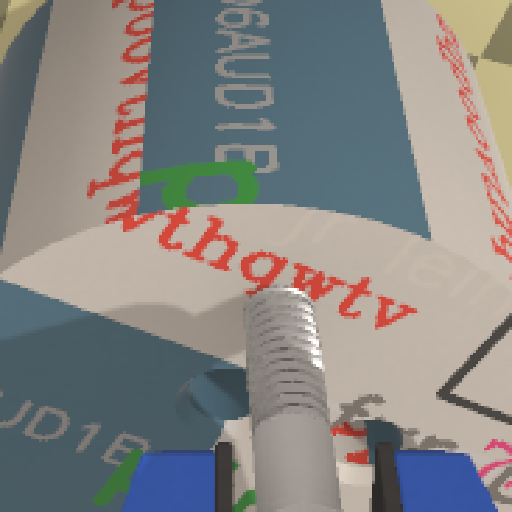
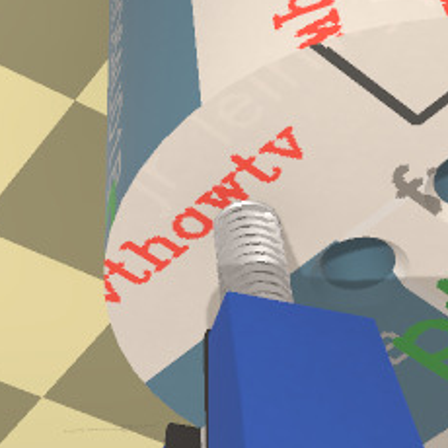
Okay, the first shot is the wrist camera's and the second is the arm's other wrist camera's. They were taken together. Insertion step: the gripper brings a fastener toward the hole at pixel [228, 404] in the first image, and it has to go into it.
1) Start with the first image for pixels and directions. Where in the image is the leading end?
[278, 309]
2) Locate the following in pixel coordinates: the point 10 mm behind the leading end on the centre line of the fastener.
[290, 420]
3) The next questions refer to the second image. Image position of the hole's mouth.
[360, 273]
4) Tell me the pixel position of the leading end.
[246, 223]
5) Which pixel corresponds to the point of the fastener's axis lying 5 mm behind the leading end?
[252, 270]
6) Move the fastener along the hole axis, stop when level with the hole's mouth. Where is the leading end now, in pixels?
[246, 221]
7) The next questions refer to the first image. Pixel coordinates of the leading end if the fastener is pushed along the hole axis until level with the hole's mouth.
[278, 307]
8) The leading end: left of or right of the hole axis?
Right
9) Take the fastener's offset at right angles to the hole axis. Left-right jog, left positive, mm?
4.5 mm
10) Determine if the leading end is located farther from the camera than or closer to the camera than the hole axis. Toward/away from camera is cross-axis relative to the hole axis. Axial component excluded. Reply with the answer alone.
Closer
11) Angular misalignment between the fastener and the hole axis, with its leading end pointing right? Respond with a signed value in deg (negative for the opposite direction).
-2
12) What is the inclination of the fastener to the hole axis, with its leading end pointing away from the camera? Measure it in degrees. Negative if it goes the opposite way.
+1
